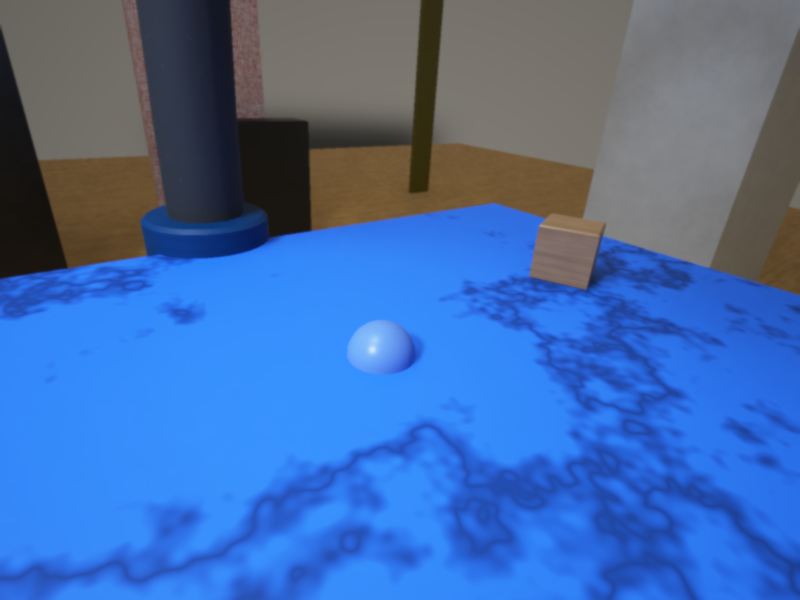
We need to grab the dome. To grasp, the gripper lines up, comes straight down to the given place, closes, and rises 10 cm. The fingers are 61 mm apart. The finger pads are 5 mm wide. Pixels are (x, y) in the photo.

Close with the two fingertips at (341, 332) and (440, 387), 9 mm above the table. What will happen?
It slips out as the fingers close.
